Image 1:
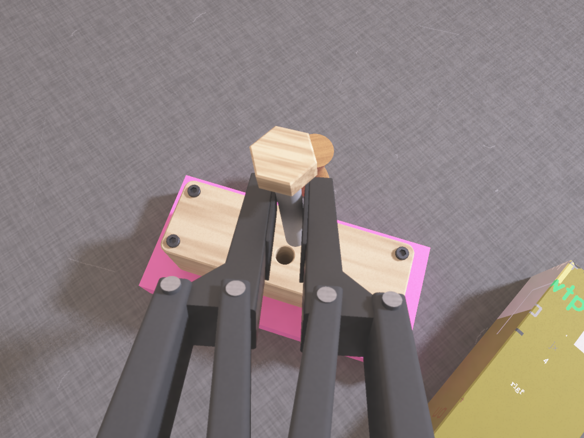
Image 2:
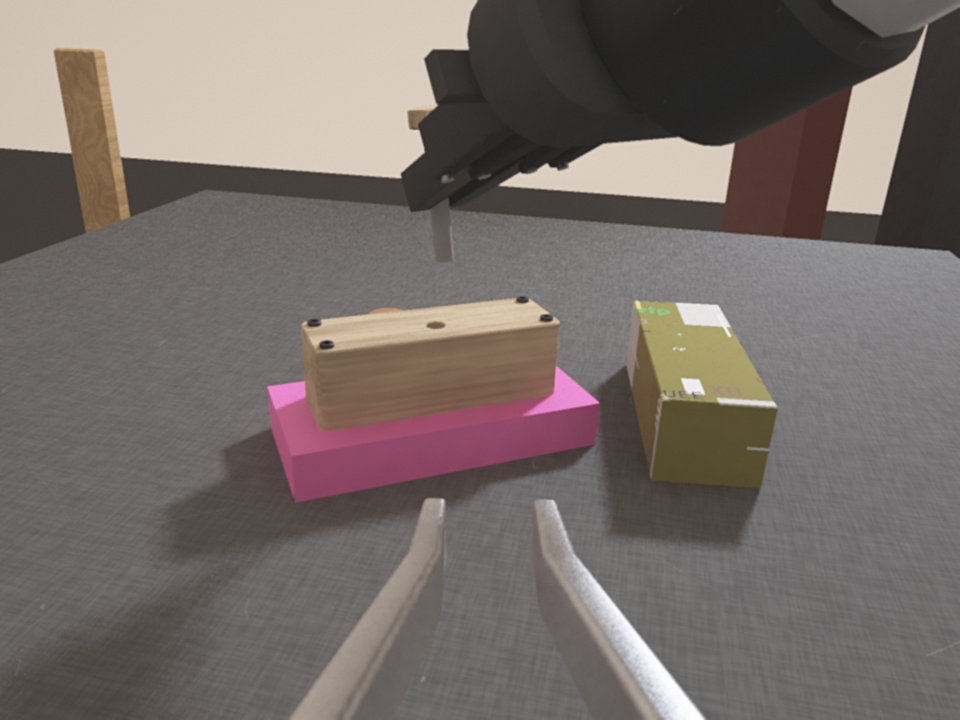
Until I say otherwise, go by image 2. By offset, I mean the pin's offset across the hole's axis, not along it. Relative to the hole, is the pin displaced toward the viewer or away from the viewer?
Away from the viewer
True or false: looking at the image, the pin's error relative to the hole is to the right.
True
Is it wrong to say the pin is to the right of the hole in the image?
No
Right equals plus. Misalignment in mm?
3.6 mm
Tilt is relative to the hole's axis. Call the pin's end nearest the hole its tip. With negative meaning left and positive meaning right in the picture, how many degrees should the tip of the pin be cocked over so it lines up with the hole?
-6°
